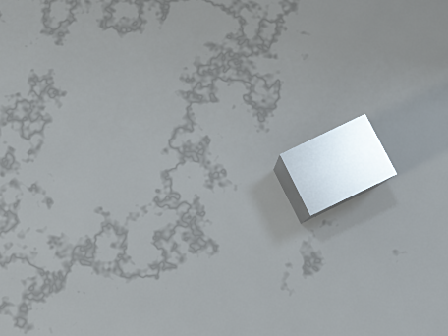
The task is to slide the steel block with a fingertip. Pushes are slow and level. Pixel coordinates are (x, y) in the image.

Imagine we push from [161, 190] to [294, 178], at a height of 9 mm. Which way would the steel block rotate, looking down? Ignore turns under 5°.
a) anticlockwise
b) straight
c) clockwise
b
